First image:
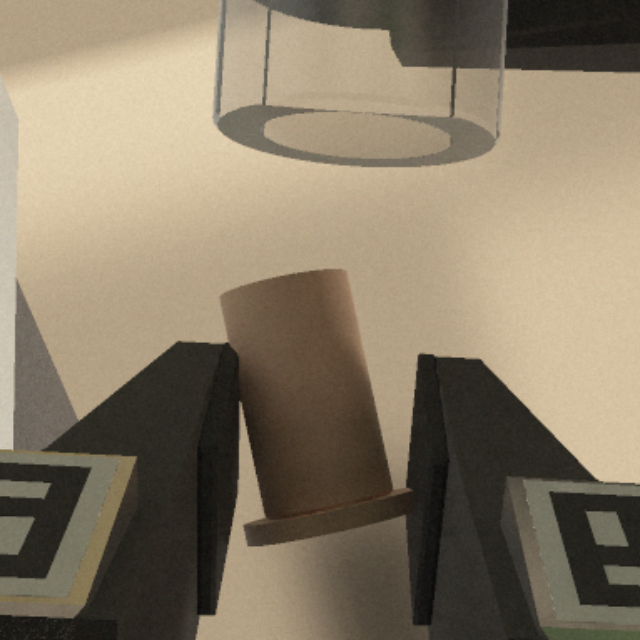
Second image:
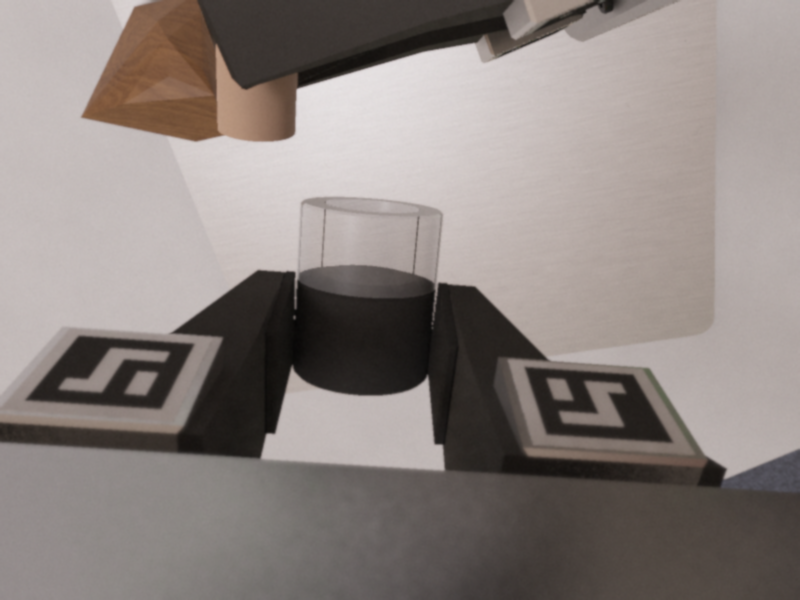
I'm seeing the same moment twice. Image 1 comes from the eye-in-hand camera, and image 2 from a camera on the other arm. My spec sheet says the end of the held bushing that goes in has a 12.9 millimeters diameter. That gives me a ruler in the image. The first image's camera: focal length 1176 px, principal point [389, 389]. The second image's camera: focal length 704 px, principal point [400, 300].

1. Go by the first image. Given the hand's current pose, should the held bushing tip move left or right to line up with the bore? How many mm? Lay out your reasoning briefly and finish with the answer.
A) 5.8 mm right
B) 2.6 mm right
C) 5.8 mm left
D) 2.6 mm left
Tip at [283, 285], bore at [356, 137]
Gap along the axis ≈ 10.3 mm
Pushed straight in, it lands at [289, 181]
Its miss has a component of 64.2 px left
Scale that way ≈ 11.11 px/mm
Offset = 64.2 / 11.11 = 5.8 mm
Answer: A
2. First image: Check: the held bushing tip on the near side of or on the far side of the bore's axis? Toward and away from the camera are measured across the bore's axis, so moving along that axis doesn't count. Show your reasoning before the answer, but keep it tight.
The first image: tip at [283, 285], bore at [356, 137]
The second image: tip at [257, 130], bore at [372, 205]
Let g be the gap along the axis, d the offset away from the first image's camera, and s the offset to the right in the first image
s ≈ -5.8 mm
In the first image it looks 14.7 mm out along the axis: 0.97 g + 0.23 d + 0.01 s = 14.7
In the second image it looks -20.3 mm across the axis (right is positive): -1.0 d - 0.06 s = -20.3
Solving: g = 10.3 mm, d = 20.6 mm
Answer: far side
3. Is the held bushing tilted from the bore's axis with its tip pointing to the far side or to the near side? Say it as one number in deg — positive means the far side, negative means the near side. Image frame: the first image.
+2
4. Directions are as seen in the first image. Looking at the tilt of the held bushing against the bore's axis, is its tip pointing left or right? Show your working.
Tip at [283, 285]
20 mm back along its center line: [325, 483]
If it were straight, that would be at [271, 487]
The difference has a component of 53.6 px right
At about 10.21 px/mm, that's 53.6 / 10.21 = 5.2 mm
Its rear end leans asin(5.2 / 20) = 15° that way, so its tip points left
Answer: left
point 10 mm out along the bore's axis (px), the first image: [349, 259]
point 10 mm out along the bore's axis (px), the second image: [377, 143]
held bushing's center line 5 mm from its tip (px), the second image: [257, 100]
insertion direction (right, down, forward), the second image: [-0.08, 0.97, 0.24]
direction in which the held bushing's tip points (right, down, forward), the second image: [-0.10, 0.87, 0.49]
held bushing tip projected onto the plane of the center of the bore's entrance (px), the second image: [255, 191]
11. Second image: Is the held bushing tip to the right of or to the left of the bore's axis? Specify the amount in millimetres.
left, 19.6 mm
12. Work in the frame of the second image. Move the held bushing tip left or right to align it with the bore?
right
